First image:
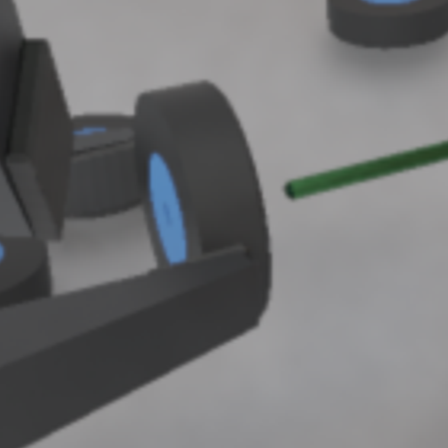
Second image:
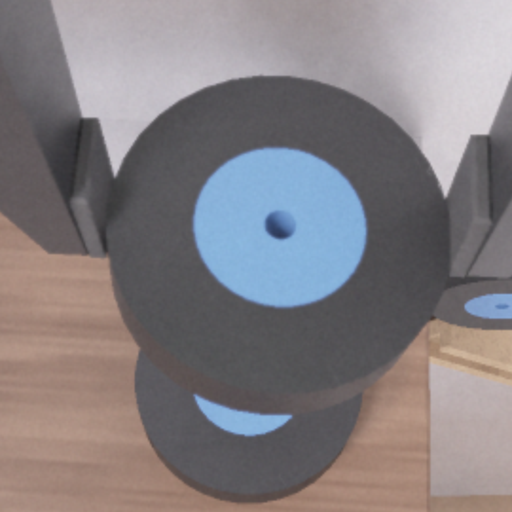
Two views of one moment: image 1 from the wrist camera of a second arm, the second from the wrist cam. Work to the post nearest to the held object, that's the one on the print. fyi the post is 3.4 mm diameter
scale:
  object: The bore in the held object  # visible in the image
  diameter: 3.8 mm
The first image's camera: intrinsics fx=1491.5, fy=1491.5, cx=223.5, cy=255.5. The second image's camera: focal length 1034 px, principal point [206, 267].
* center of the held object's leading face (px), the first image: [232, 200]
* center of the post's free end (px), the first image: [286, 191]
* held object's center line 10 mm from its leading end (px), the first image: [173, 213]
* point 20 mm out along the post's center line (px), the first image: [173, 220]
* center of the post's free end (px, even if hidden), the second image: [256, 284]
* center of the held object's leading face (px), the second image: [270, 260]
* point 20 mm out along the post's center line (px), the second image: [261, 223]
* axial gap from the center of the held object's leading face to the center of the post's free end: 9 mm
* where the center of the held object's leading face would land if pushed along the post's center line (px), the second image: [267, 285]
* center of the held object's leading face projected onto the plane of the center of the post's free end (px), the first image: [282, 187]
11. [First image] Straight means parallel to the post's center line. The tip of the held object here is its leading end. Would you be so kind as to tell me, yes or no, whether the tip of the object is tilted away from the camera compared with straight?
No
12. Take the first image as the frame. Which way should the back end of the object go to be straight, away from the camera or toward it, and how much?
Toward the camera, 3.2 degrees.
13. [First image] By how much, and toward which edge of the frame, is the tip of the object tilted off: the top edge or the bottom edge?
2.0° toward the bottom edge
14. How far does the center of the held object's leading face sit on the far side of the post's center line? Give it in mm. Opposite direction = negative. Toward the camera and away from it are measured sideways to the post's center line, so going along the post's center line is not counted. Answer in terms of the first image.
1
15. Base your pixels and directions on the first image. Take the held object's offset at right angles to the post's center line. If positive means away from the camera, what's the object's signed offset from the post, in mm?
+1 mm
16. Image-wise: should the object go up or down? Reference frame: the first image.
Down
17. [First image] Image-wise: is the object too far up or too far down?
Too far up
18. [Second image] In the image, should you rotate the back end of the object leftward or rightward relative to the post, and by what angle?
Leftward, 3.8°
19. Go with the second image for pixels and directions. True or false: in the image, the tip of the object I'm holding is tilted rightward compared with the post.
False
